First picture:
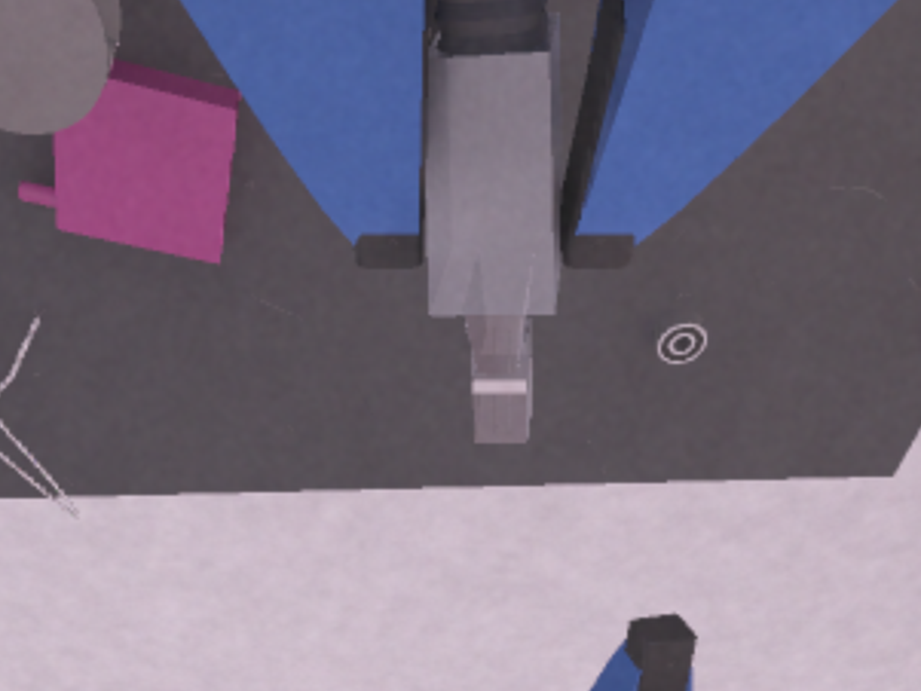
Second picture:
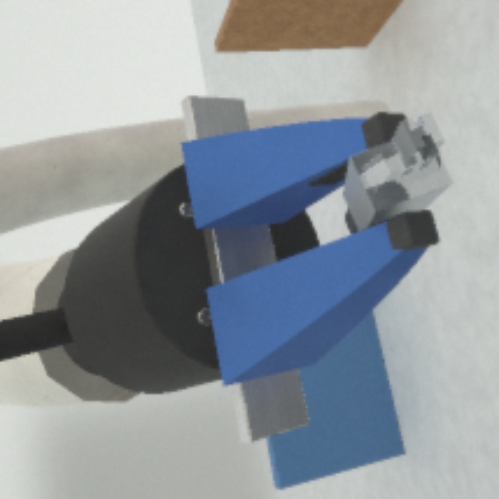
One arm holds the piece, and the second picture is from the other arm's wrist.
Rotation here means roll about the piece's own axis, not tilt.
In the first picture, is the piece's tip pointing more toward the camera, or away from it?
Away

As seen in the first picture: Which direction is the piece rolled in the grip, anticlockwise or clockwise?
Clockwise
